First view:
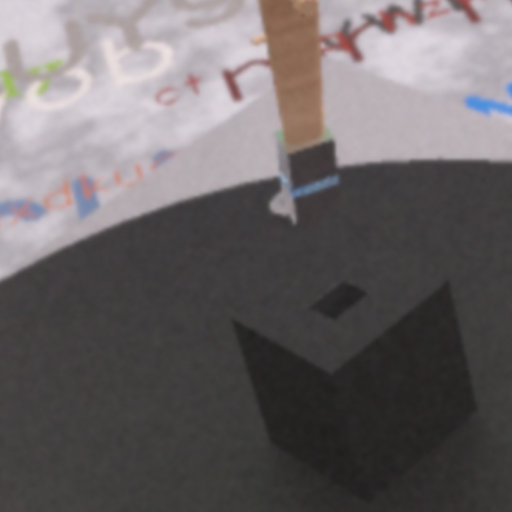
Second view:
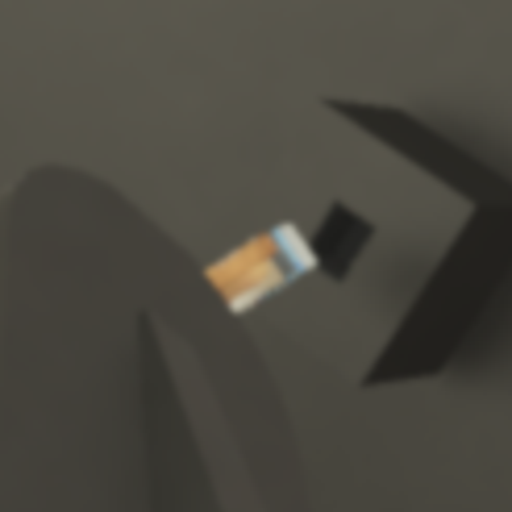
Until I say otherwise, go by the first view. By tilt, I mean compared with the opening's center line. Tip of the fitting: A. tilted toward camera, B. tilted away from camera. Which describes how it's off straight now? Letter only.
B
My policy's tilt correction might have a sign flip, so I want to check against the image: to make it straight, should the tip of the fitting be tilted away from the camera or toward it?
The tip should be tilted toward the camera.
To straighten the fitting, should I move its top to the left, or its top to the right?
Top to the left
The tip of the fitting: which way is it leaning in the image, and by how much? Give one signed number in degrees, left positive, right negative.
6°
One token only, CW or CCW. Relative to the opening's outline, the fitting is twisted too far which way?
CW
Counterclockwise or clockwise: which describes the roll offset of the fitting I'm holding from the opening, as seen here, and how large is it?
Clockwise, 23°.
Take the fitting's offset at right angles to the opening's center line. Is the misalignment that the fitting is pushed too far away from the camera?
No
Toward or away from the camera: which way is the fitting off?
Toward the camera
